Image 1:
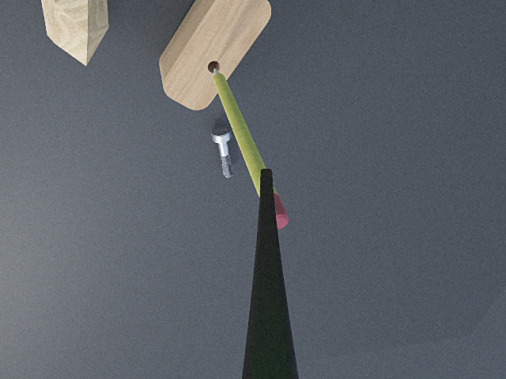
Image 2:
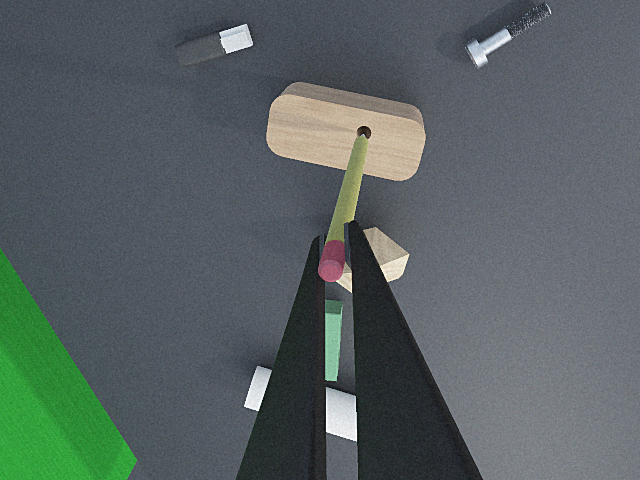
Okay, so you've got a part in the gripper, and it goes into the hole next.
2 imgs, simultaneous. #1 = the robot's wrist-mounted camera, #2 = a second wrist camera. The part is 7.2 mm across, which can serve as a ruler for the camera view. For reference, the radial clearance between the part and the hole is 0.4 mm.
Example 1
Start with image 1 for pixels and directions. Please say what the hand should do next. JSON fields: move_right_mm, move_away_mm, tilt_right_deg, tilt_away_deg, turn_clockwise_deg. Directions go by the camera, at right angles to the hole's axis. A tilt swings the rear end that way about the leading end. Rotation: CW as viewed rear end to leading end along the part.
{"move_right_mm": 0.0, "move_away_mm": 0.0, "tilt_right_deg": 0, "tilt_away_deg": 1, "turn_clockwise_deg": 0}
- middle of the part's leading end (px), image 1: x=214, y=68
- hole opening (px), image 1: x=213, y=67
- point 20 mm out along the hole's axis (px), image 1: x=219, y=80
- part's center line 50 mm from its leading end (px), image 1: x=229, y=104
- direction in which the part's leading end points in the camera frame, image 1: [-0.23, -0.59, 0.77]
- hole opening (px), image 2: x=363, y=133
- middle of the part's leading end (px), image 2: x=363, y=134
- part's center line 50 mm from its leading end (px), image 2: x=356, y=164
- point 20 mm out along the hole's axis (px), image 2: x=361, y=143
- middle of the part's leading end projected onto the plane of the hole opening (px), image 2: x=363, y=133
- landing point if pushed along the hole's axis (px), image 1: x=213, y=67
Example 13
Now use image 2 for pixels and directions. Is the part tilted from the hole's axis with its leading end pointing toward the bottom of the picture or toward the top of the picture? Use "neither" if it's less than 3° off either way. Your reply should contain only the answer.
neither
